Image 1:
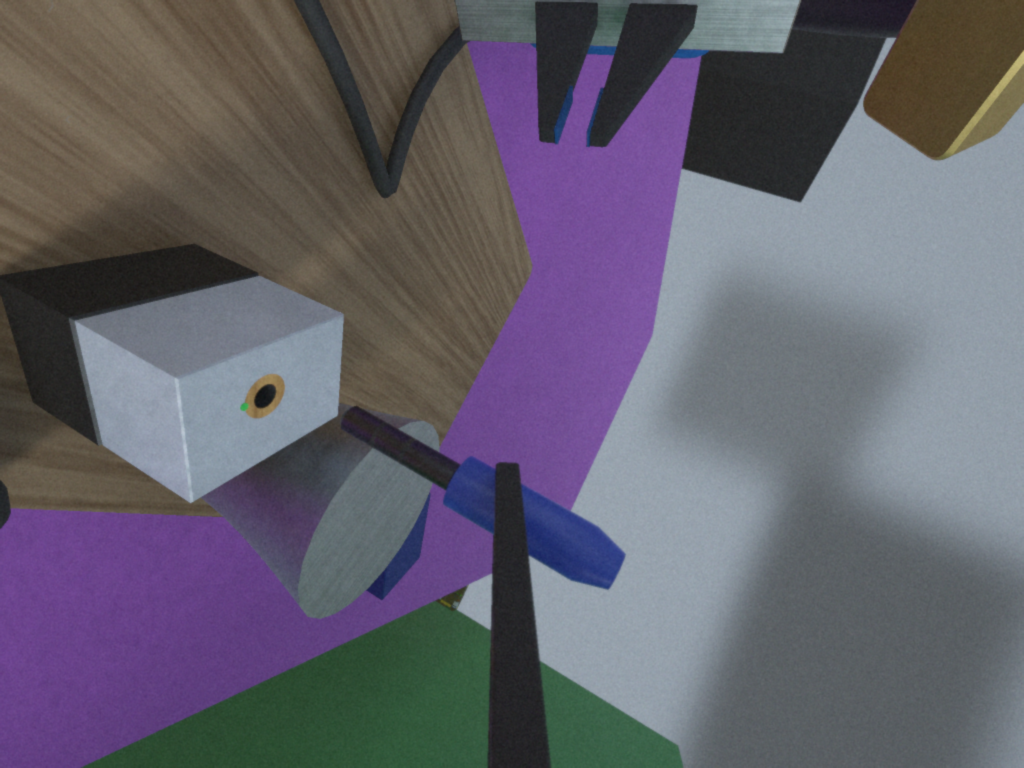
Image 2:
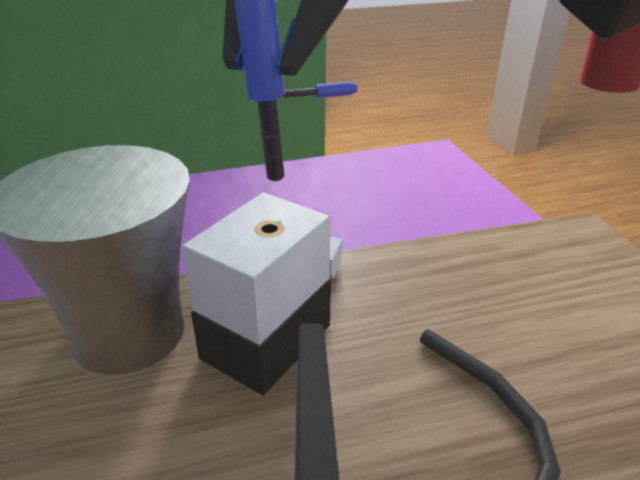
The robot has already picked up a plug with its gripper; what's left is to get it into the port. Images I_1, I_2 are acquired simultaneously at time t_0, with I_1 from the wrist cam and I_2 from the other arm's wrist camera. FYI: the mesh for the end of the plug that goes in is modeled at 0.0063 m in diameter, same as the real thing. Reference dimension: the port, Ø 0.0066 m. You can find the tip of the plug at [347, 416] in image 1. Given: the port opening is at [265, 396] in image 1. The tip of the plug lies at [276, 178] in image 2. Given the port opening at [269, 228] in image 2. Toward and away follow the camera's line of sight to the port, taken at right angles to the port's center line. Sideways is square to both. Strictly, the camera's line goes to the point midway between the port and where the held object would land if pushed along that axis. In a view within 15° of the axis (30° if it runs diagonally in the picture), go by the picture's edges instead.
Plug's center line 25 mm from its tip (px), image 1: [439, 469]
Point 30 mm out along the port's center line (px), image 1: [363, 449]
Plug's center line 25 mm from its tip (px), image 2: [268, 109]
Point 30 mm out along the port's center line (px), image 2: [265, 157]
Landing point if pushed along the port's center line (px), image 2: [278, 234]
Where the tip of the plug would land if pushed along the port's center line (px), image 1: [269, 375]
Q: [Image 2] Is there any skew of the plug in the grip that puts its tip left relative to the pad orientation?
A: No
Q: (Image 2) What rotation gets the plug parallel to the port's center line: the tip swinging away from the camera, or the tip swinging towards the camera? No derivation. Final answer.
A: Away
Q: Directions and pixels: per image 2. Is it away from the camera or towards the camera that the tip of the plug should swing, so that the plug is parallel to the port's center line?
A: Away
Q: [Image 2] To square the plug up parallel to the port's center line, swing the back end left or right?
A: Right
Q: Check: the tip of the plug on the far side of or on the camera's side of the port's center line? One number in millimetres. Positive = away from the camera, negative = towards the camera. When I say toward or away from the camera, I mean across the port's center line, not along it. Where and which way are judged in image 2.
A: -4.5
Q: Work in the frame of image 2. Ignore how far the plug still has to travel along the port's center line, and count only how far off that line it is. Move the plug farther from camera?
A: Yes
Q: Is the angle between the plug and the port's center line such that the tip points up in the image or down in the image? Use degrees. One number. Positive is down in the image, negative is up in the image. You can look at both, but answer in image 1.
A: -1.9
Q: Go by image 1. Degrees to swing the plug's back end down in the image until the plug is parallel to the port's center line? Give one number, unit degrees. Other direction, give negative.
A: -1.9
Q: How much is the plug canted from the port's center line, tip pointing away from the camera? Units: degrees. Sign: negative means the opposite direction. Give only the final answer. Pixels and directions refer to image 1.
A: -3.5
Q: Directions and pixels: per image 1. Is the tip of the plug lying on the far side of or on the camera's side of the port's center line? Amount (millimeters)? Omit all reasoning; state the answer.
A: Camera's side, 2.8 mm
